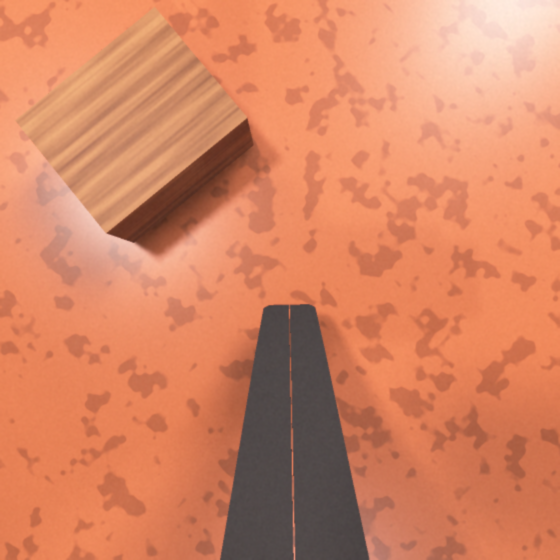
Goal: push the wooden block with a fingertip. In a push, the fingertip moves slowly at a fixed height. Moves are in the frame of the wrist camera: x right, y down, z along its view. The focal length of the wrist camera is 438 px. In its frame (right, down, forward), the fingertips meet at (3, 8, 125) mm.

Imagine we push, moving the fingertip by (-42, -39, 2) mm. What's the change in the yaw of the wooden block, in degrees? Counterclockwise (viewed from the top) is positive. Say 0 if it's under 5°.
-19
